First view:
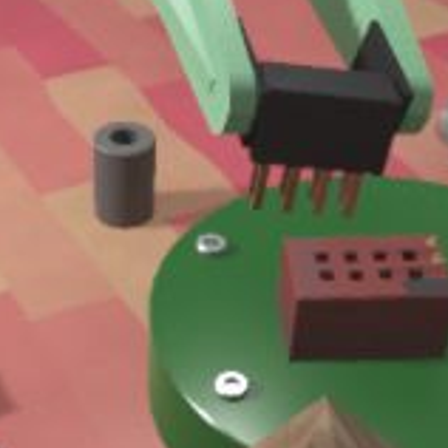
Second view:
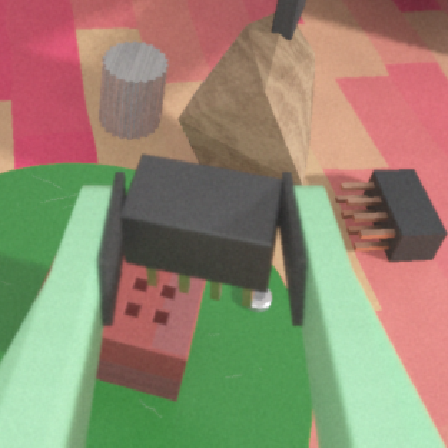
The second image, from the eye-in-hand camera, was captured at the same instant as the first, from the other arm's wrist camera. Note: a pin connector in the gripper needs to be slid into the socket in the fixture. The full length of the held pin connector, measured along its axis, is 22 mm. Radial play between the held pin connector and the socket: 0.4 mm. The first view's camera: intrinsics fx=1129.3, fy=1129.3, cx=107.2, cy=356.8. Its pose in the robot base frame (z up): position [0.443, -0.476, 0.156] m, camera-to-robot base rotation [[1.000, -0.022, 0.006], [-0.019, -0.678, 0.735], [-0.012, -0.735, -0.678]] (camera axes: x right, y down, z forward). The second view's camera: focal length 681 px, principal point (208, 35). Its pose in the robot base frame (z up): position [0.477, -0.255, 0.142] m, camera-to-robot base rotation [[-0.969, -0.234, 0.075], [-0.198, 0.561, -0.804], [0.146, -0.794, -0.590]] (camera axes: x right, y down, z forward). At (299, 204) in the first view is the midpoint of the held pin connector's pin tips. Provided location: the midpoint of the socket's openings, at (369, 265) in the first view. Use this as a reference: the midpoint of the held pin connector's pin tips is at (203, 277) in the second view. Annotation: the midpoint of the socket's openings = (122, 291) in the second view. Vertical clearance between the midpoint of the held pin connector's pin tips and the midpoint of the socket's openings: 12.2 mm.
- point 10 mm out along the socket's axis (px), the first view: (378, 217)
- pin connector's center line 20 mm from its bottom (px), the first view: (326, 91)
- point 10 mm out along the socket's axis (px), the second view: (126, 257)
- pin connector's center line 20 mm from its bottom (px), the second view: (203, 203)
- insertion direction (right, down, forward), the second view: [-0.15, 0.79, 0.59]
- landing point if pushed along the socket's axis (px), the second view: (193, 319)
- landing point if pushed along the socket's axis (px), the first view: (292, 261)
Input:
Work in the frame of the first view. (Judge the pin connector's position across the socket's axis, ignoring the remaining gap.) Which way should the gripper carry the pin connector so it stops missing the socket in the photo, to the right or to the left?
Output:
It should carry it to the right.
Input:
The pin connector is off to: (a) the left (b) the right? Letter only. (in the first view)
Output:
a
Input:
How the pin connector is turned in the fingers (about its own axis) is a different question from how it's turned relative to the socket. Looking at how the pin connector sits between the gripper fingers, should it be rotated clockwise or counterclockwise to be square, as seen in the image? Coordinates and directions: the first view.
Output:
Counterclockwise
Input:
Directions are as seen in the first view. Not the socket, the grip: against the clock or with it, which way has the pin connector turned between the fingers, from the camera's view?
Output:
with
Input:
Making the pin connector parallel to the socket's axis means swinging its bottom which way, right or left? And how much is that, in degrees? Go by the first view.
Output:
right, 6°
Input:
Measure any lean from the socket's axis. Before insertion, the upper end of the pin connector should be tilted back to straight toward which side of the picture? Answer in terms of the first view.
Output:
Left
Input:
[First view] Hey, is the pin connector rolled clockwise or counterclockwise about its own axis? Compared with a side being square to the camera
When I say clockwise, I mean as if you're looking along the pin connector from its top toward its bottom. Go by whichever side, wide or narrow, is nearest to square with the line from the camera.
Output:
counterclockwise
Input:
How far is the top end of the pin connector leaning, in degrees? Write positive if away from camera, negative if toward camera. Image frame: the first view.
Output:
+8°
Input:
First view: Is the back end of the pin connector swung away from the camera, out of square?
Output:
Yes
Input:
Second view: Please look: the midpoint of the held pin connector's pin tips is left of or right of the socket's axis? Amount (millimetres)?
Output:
right, 13.0 mm
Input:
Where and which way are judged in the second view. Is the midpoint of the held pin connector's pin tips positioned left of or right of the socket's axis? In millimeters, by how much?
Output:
right, 13.0 mm
